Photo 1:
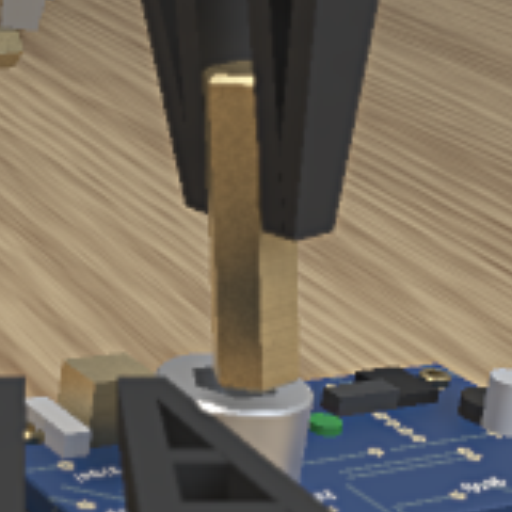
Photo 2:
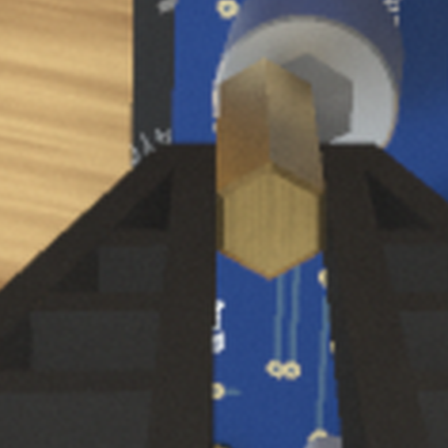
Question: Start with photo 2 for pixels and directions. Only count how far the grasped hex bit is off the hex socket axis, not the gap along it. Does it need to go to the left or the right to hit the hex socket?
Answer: right

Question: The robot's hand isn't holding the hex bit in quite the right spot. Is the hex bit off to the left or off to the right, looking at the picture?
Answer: It's off to the left.

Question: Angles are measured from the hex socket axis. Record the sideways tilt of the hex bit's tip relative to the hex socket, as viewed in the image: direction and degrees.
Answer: Left, 5°

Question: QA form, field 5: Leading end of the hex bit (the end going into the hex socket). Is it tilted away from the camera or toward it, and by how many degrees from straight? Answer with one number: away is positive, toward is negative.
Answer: 9°

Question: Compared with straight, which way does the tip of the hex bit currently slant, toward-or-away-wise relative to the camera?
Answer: Away from the camera
